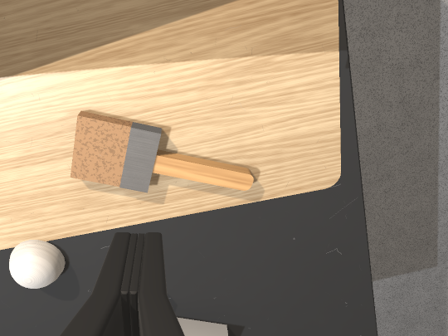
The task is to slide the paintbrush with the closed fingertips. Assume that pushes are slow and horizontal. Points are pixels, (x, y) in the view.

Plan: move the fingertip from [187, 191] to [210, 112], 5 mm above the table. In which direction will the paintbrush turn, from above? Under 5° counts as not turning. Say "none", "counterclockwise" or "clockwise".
counterclockwise
